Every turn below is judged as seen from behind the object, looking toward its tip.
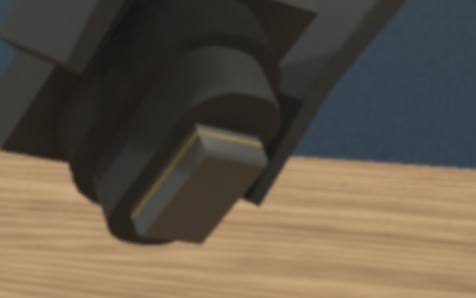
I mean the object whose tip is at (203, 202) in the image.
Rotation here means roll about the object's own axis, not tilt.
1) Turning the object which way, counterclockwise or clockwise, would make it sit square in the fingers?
counterclockwise
